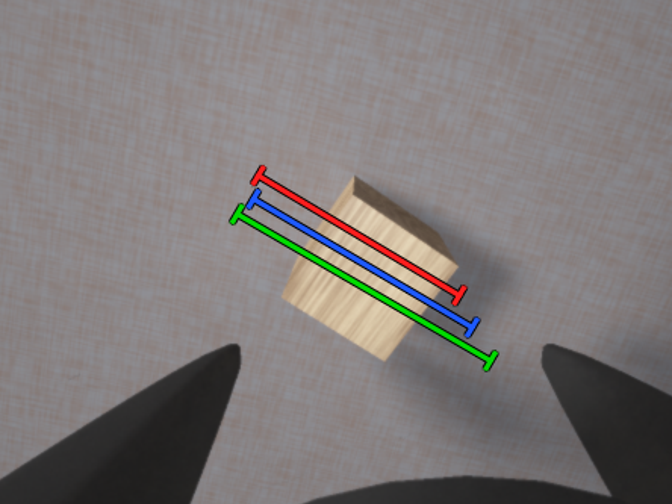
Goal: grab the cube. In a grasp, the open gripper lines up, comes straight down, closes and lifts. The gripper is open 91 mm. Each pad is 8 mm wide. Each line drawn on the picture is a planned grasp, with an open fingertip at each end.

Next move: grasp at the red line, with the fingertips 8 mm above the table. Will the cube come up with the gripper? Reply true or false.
true
